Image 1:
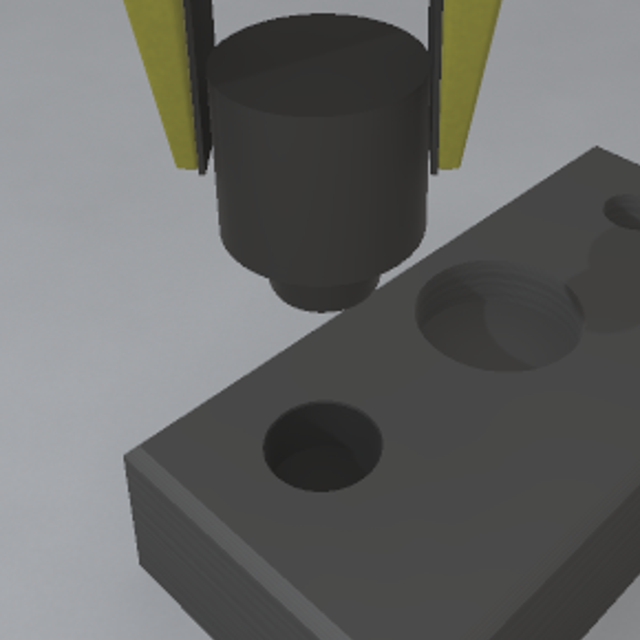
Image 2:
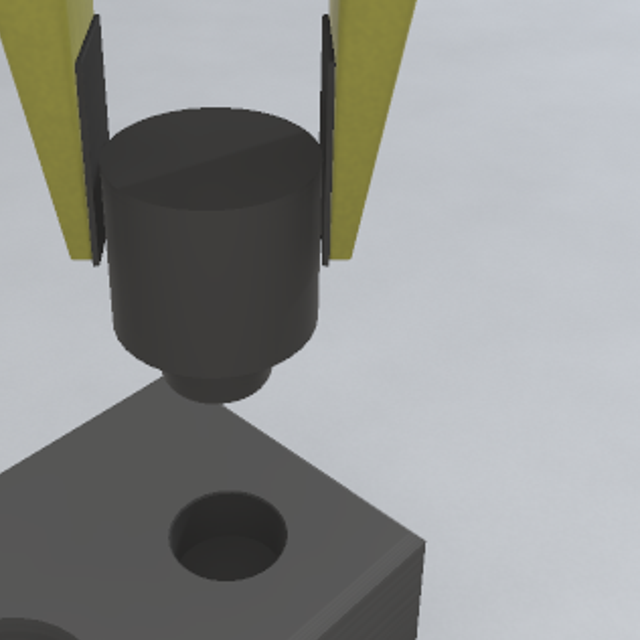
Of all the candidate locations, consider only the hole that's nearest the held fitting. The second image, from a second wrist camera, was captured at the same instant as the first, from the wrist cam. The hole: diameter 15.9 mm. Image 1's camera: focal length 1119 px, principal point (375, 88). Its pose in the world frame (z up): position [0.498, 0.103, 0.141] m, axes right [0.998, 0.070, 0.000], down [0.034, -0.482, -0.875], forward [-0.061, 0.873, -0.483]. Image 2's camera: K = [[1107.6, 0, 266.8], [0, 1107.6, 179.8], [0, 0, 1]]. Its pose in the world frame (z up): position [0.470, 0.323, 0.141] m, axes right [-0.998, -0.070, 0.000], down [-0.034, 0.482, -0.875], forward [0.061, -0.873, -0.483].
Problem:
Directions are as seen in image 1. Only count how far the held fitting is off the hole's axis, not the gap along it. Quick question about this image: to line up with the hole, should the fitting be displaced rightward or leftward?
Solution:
It should be displaced leftward.

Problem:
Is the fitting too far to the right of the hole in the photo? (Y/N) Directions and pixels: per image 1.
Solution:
Y
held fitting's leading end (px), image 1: (324, 278)
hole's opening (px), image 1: (323, 444)
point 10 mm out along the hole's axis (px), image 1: (321, 389)
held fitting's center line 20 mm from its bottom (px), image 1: (321, 141)
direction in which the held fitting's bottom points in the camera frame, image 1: [0.00, 0.88, 0.48]
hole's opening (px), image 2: (228, 533)
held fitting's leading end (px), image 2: (217, 369)
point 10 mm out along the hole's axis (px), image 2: (226, 480)
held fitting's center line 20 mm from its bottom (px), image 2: (213, 234)
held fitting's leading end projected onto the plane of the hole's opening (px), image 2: (221, 534)
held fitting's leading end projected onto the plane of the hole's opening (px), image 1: (329, 444)

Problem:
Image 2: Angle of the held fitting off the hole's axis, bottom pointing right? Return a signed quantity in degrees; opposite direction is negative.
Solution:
0
